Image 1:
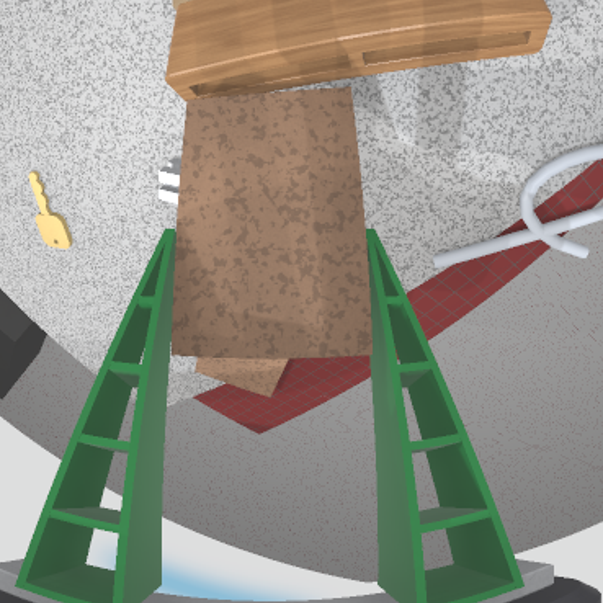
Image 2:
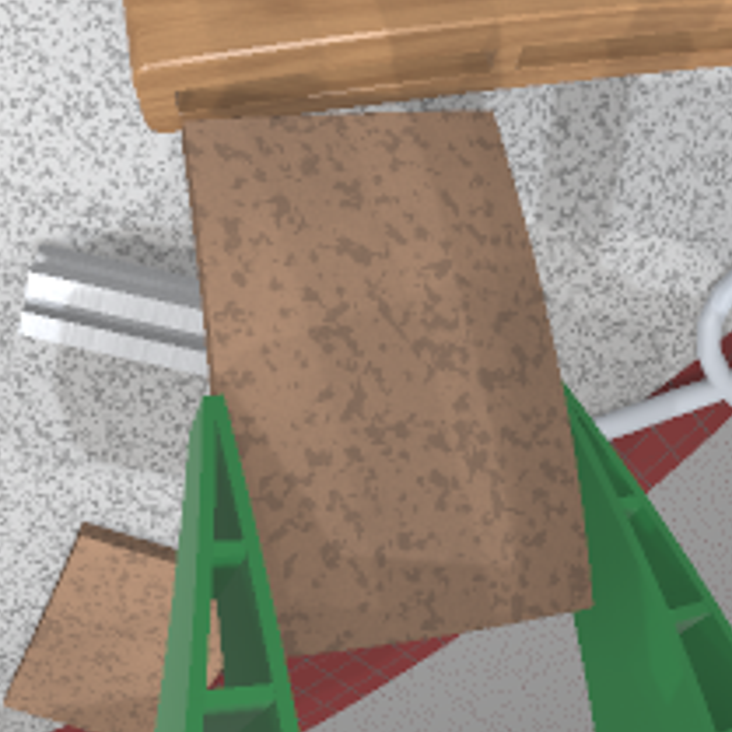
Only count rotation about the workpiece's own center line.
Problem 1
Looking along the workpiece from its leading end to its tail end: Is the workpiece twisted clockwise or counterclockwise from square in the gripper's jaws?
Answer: clockwise
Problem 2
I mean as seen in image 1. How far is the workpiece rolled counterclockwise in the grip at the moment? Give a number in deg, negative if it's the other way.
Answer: 8
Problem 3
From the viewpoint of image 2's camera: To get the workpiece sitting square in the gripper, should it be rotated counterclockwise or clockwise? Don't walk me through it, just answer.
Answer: clockwise
